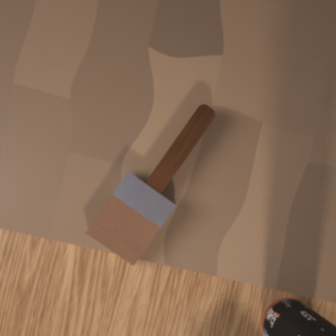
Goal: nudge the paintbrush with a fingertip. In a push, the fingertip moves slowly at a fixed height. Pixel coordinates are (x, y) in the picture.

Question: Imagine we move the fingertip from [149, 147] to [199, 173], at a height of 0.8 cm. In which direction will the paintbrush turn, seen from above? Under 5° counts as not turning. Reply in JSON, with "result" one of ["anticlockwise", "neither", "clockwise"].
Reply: {"result": "clockwise"}
